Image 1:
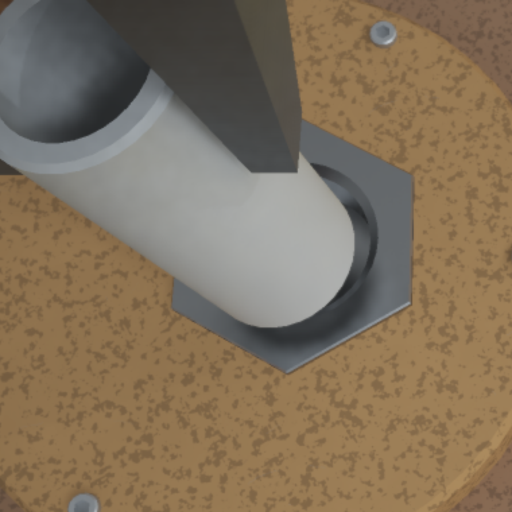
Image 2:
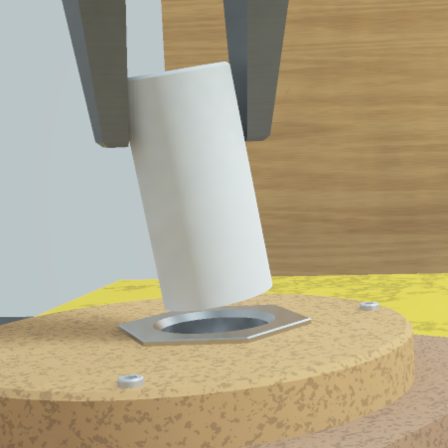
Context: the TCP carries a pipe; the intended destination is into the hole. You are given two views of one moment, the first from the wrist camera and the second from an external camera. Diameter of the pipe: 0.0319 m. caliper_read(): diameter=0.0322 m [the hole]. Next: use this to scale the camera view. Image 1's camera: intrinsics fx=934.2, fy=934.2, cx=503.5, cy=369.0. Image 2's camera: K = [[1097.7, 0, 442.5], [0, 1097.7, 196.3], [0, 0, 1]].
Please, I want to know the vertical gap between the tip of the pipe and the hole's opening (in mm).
8.7 mm
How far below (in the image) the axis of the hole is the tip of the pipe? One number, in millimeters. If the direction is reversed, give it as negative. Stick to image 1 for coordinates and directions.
+6.3
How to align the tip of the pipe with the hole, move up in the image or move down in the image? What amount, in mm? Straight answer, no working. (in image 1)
Up, 6.3 mm
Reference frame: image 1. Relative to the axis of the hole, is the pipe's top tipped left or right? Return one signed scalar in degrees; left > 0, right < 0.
+8.4
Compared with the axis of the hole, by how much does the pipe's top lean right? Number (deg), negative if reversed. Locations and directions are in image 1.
-8.4
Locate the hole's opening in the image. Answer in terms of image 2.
(214, 321)
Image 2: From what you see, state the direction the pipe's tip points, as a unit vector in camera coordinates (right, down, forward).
[0.16, 0.98, 0.15]
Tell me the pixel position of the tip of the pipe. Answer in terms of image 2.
(218, 295)
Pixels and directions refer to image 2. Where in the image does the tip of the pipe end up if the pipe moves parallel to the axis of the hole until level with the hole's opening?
(220, 324)
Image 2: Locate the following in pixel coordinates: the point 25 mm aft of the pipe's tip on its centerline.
(202, 213)
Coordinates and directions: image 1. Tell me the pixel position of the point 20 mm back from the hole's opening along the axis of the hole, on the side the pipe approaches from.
(266, 199)
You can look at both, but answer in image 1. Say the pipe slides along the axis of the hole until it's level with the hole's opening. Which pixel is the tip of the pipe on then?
(290, 267)
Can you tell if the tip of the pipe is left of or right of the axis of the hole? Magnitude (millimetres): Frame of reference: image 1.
Left, 0.3 mm
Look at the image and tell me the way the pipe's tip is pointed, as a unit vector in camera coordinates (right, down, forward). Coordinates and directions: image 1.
[0.18, 0.26, 0.95]
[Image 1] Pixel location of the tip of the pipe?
(278, 252)
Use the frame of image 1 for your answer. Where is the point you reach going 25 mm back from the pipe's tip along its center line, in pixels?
(220, 198)
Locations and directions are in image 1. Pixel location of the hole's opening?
(293, 239)
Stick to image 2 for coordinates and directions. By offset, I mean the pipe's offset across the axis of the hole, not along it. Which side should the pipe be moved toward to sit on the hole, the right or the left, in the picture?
left
